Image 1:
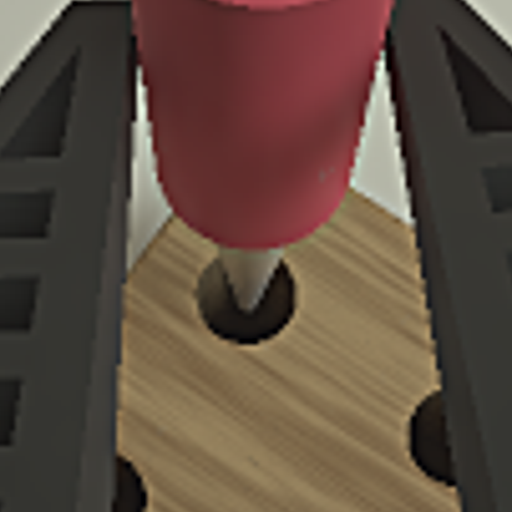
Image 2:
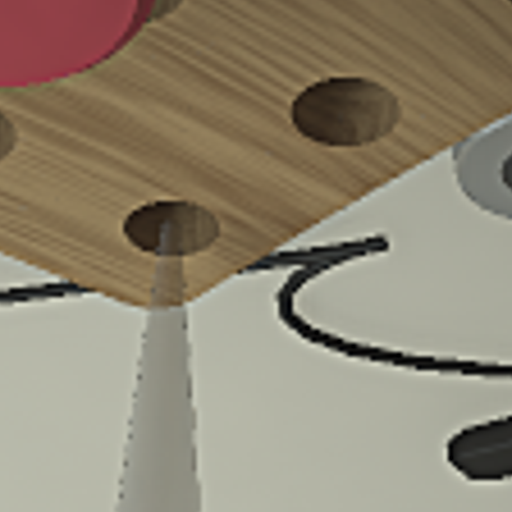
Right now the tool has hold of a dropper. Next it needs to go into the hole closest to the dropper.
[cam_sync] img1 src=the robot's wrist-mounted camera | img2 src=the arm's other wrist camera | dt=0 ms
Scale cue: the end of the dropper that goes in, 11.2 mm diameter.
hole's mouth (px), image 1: (246, 295)
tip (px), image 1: (247, 301)
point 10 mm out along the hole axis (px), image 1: (245, 276)
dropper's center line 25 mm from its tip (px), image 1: (250, 241)
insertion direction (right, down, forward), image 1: [0.02, 0.46, 0.89]
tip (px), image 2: (171, 226)
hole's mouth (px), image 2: (171, 229)
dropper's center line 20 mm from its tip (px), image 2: (165, 365)
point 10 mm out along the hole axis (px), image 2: (171, 294)
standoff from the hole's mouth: 0.2 mm
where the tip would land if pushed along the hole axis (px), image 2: (171, 225)
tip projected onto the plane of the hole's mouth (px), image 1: (247, 301)

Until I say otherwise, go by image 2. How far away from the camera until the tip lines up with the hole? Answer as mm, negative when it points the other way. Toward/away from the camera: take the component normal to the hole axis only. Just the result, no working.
0.8

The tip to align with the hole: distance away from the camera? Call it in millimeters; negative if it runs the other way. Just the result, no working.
0.8
